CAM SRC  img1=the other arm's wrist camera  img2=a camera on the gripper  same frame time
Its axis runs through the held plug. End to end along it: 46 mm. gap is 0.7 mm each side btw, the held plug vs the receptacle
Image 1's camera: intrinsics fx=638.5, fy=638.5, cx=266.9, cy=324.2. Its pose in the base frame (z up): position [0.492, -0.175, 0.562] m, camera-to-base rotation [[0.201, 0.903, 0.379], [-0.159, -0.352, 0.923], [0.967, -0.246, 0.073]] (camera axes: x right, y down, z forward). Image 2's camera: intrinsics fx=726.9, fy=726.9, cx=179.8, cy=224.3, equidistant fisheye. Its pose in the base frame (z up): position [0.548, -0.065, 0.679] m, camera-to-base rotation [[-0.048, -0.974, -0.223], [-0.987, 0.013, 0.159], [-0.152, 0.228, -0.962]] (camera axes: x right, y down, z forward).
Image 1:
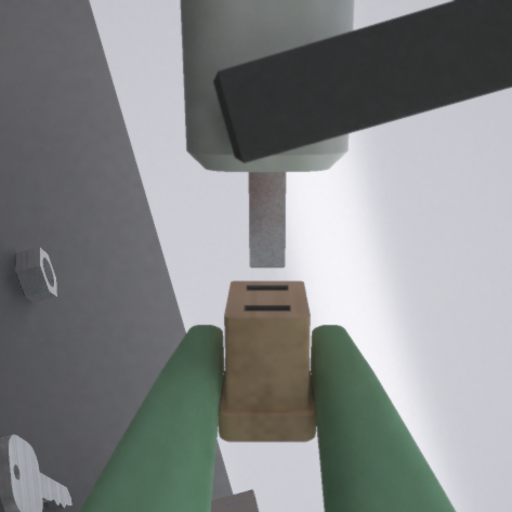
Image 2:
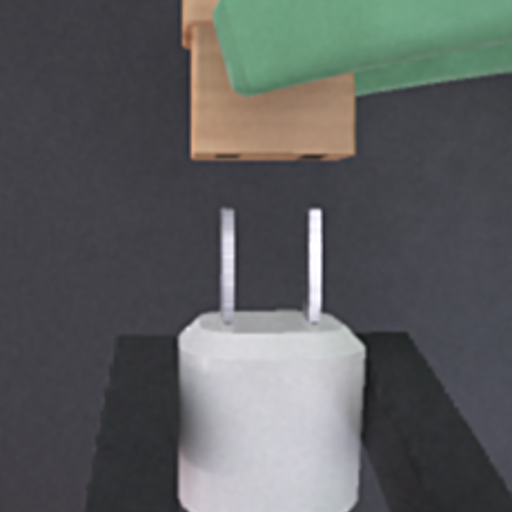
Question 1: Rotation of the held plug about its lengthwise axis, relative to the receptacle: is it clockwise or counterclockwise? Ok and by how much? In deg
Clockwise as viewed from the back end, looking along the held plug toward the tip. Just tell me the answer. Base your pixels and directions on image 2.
0°

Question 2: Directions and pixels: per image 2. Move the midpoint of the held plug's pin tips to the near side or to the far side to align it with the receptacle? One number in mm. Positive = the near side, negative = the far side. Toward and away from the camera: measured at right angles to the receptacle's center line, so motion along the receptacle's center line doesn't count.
0.0

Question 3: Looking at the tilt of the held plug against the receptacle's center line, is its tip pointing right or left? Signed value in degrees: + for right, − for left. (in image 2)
0
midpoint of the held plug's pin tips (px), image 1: (267, 258)
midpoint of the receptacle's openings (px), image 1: (267, 297)
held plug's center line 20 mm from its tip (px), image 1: (267, 147)
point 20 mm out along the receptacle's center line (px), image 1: (267, 191)
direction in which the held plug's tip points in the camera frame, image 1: [0.00, 0.94, 0.34]
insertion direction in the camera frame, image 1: [0.00, 0.94, 0.34]
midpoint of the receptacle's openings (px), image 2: (269, 156)
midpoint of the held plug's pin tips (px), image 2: (270, 207)
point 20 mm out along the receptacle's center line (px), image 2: (269, 291)
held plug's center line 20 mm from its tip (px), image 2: (268, 341)
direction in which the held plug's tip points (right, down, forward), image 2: [0.00, -1.00, -0.02]
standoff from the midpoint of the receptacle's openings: 7.6 mm
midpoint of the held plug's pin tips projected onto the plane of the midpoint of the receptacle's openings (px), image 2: (269, 156)
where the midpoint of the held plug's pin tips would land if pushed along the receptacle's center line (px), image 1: (267, 297)
